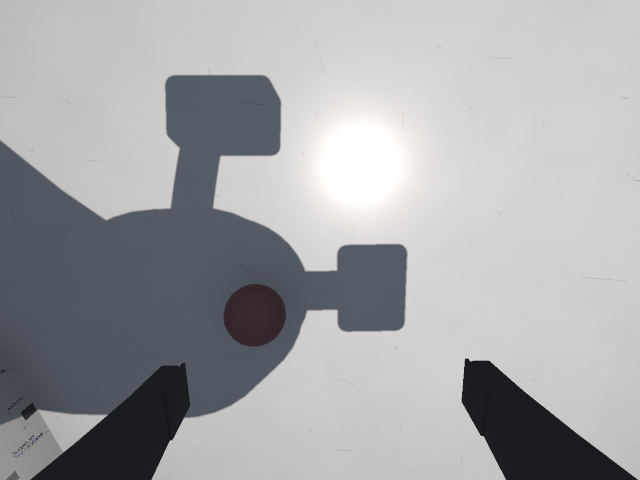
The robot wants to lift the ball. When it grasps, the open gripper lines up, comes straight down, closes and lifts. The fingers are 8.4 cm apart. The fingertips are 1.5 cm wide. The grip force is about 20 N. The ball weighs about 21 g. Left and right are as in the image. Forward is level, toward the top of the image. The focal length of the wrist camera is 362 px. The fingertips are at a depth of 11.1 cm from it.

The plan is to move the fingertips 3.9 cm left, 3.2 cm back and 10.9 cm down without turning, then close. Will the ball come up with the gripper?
No.

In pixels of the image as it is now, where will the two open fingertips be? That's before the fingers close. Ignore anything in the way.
[191, 321] and [327, 319]

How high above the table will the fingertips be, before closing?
3.5 cm

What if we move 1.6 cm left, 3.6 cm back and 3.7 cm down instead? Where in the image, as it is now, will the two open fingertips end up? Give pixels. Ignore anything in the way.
[188, 405] and [384, 402]

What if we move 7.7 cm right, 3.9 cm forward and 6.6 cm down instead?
[400, 221] and [584, 218]

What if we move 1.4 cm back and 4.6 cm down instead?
[227, 348] and [418, 344]
